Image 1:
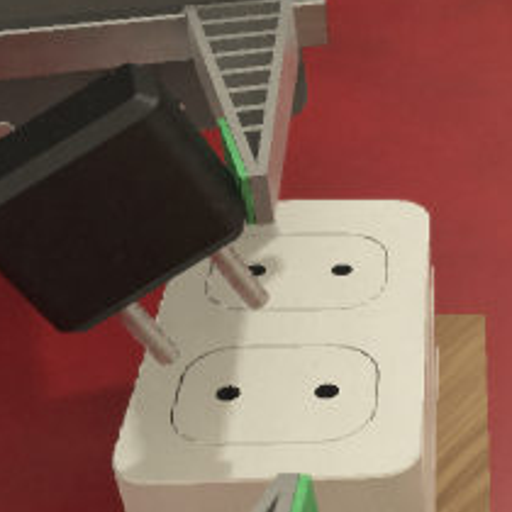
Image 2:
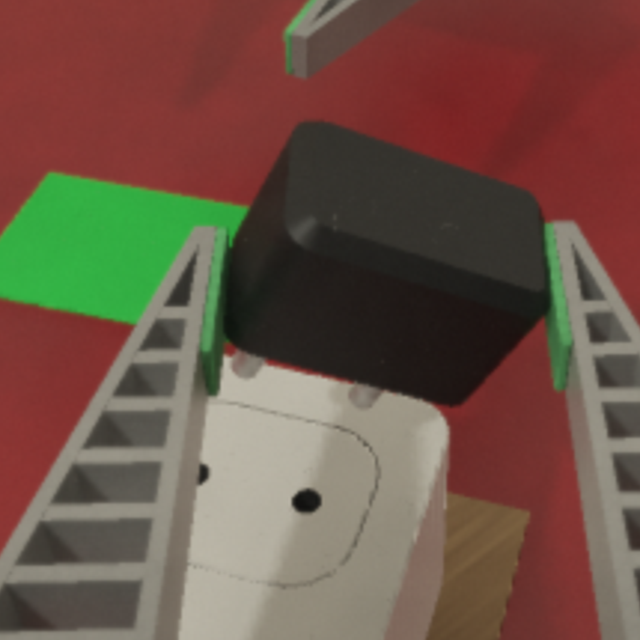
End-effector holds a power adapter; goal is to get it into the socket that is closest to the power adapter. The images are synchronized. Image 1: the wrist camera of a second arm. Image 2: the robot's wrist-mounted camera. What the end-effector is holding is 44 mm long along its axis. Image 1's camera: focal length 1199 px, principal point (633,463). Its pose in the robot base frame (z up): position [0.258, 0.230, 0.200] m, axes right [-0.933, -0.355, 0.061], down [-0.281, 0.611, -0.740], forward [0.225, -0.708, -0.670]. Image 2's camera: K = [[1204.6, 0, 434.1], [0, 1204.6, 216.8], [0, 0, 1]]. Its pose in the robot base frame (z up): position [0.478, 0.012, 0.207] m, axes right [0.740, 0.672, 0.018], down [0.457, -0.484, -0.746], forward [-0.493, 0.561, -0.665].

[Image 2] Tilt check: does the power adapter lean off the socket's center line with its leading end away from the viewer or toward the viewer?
Away
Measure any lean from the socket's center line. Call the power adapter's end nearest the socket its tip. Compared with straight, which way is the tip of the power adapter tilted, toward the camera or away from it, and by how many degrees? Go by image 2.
Away from the camera, 11°
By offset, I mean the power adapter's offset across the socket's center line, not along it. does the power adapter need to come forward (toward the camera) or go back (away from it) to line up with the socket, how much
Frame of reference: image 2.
forward, 3 mm
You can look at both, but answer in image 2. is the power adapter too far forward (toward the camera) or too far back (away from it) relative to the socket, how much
too far back, 3 mm
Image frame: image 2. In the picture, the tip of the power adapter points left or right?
left
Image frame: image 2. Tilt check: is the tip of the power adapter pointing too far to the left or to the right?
left
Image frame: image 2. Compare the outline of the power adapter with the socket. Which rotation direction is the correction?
Clockwise
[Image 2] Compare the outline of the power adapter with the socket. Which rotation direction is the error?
Counterclockwise
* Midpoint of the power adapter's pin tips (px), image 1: (216,330)
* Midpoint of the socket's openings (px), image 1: (277,392)
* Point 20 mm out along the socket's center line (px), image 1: (263,308)
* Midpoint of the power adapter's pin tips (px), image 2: (302,384)
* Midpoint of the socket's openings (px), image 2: (250,487)
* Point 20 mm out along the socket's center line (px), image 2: (239,407)
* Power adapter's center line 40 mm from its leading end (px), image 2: (417,225)
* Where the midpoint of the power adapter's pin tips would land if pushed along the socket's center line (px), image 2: (309,464)
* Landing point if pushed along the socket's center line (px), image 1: (234,415)
